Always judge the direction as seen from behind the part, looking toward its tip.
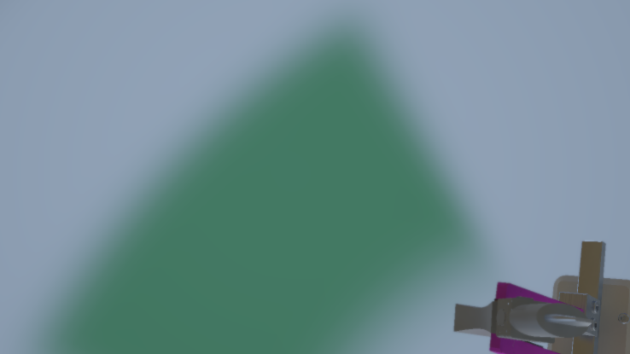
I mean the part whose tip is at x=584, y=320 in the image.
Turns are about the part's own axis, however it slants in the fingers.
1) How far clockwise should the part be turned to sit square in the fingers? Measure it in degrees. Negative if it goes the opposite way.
-4
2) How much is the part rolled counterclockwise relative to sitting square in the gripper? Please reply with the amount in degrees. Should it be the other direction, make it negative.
-4
